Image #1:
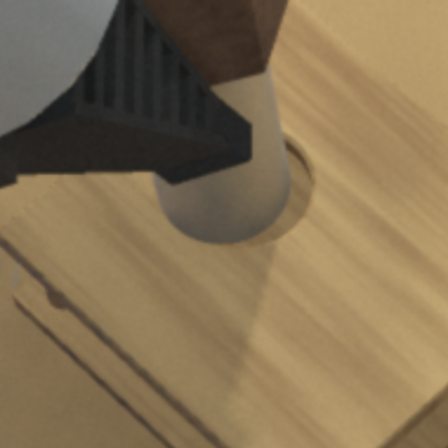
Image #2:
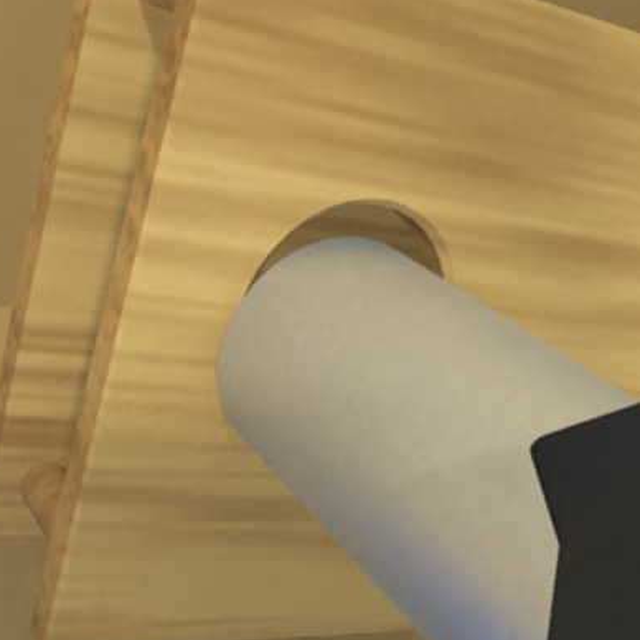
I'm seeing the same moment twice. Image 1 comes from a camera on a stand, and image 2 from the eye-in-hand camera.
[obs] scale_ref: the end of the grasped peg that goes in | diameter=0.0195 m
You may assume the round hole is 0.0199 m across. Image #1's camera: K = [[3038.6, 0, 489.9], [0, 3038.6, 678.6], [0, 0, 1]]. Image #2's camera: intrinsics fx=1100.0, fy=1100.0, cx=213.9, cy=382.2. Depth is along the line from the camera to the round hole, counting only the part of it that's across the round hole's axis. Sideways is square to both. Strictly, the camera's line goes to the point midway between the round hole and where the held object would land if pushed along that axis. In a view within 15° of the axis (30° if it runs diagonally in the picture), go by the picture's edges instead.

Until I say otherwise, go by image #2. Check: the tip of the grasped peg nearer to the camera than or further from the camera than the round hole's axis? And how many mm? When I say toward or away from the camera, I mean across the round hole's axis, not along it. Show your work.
Image #2: tip at [326, 351], round hole at [349, 325]
Image #1: tip at [224, 184], round hole at [244, 184]
Let g be the gap along the axis, d the offset away from image #2's camera, and s the offset downward in image #2
s ≈ 2.8 mm
In image #2 it looks -0.3 mm out along the axis: 0.64 g + 0.77 d - 0.02 s = -0.3
In image #1 it looks 0.4 mm out along the axis: 0.5 g - 0.84 d - 0.21 s = 0.4
Solving: g = 0.6 mm, d = -0.8 mm
=> nearer, 0.8 mm
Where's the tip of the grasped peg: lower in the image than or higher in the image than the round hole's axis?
lower
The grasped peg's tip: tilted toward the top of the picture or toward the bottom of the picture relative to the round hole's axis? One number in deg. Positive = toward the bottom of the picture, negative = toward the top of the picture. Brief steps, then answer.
Tip at [326, 351]
20 mm back along its center line: [475, 475]
If it were straight, that would be at [482, 464]
The difference has a component of 13.0 px toward the bottom of the picture
At about 15.1 px/mm, that's 13.0 / 15.1 = 0.9 mm
Its tail end leans asin(0.9 / 20) = 3° that way, so its tip points toward the top of the picture
=> -3
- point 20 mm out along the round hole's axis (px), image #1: [234, 112]
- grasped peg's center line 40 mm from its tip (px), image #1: [191, 39]
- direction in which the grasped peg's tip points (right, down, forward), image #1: [0.03, 0.33, 0.94]
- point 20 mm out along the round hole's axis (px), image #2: [508, 431]
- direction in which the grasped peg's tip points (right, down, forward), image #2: [-0.41, -0.44, 0.80]
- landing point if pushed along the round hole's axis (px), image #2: [323, 348]
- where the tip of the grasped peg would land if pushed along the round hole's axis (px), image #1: [224, 186]
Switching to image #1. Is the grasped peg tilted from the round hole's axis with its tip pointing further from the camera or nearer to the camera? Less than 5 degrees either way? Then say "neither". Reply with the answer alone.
neither
